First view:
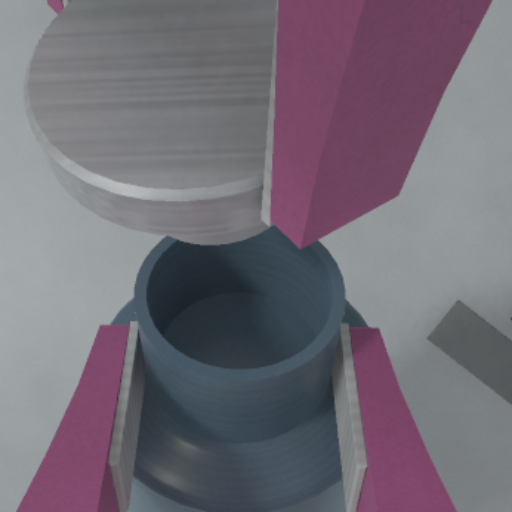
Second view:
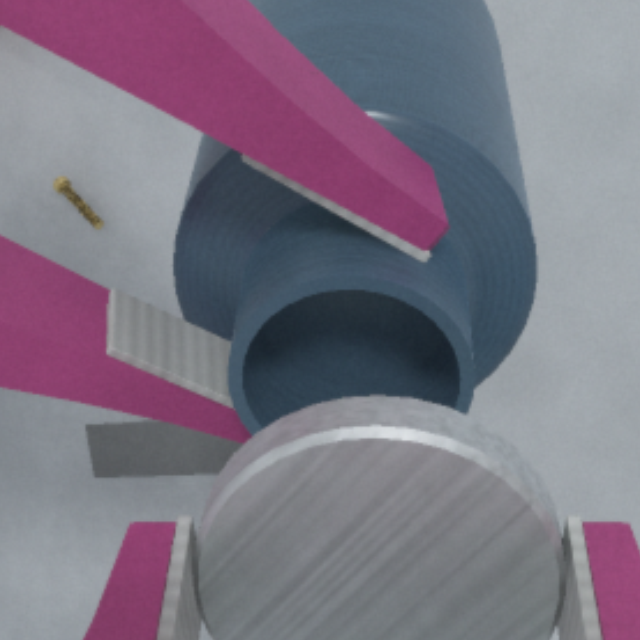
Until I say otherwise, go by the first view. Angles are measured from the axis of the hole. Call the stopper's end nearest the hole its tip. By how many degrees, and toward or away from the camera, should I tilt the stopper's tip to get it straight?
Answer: 6 degrees, toward the camera.
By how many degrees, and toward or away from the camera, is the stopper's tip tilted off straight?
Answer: 6 degrees, away from the camera.
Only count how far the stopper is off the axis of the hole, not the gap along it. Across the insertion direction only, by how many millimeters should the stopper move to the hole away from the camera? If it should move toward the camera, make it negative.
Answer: -4 mm
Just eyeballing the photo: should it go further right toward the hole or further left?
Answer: It should go further right.
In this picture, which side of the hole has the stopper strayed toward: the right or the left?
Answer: It has strayed toward the left.
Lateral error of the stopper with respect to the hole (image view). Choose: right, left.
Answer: Left
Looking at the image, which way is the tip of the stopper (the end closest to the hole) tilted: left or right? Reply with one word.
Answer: right
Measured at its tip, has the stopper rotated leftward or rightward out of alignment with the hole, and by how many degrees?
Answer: Rightward, 6°
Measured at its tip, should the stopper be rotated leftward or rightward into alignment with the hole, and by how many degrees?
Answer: Leftward, 6°
